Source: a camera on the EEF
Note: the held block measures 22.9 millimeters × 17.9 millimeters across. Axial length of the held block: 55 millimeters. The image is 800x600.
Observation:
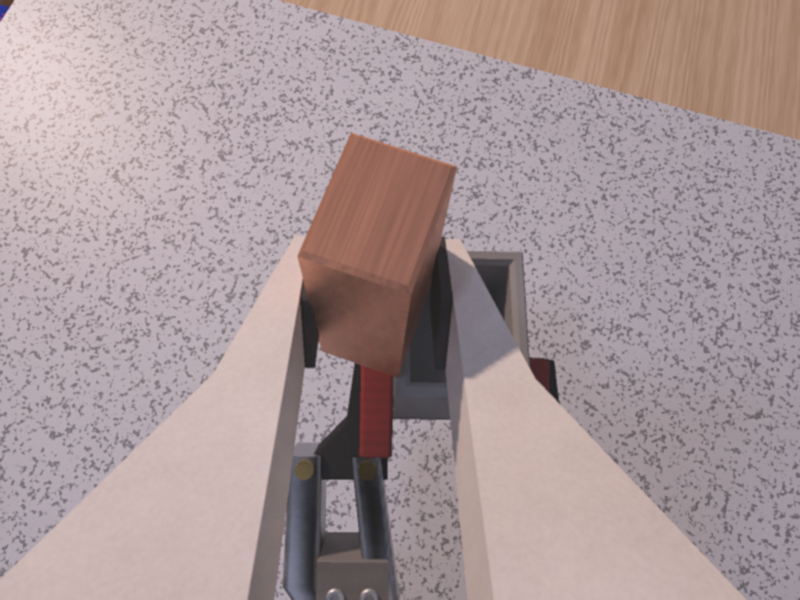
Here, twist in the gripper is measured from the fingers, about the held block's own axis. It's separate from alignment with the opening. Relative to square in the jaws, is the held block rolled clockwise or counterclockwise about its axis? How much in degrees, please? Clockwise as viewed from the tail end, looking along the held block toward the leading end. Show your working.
Across its leading end, its midline runs from [343, 308] to [410, 330]
Square in the fingers, that would run from [341, 318] to [412, 320]
So it's rolled about 19° clockwise
=> Clockwise, 19 degrees

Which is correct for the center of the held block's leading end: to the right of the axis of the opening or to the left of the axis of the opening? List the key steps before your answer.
Leading end at [377, 319], opening at [461, 320]
Gap along the axis ≈ 0.2 mm
Pushed straight in, it lands at [377, 319]
Its miss has a component of 83.2 px left
Scale that way ≈ 4.39 px/mm
Offset = 83.2 / 4.39 = 19.0 mm
=> Left

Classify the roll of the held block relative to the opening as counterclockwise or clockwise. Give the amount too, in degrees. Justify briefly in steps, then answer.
Across its leading end, its midline runs from [343, 308] to [410, 330]
Matched to the opening, that would run from [341, 318] to [412, 320]
So it's rolled about 19° clockwise
=> Clockwise, 19 degrees

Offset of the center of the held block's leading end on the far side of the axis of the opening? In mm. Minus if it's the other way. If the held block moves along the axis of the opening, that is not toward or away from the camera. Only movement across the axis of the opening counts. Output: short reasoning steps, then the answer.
Leading end at [377, 319], opening at [461, 320]
Gap along the axis ≈ 0.2 mm
Pushed straight in, it lands at [377, 319]
Its miss has a component of 16.2 px to the near side
Scale that way ≈ 4.16 px/mm
Offset = 16.2 / 4.16 = 3.9 mm
=> -3.9

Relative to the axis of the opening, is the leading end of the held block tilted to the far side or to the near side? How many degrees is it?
0 degrees

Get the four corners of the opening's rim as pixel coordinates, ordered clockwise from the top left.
[410, 261], [510, 263], [516, 382], [410, 381]

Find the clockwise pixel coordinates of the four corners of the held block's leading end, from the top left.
[359, 267], [425, 289], [395, 374], [327, 350]

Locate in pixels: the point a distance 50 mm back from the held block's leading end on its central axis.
[379, 221]

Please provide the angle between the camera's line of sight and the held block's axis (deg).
18 degrees

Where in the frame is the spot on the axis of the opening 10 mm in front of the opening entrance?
[467, 306]

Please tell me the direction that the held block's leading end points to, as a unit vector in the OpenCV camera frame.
[-0.04, 0.34, 0.94]

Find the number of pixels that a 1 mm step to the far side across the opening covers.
4.1

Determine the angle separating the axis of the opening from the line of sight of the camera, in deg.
19 degrees

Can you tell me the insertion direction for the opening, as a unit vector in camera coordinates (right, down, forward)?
[-0.04, 0.34, 0.94]

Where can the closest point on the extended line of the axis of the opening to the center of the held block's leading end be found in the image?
[462, 320]
